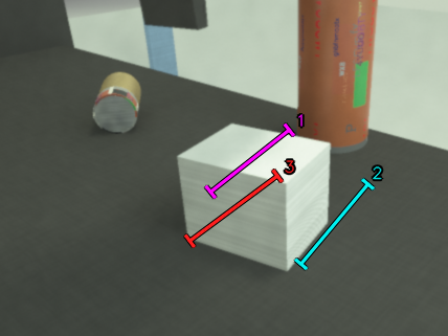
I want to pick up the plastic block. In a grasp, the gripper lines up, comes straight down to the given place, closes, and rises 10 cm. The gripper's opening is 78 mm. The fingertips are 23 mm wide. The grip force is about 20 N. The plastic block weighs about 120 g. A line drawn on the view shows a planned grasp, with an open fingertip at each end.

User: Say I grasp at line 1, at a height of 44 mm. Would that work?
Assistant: Yes.
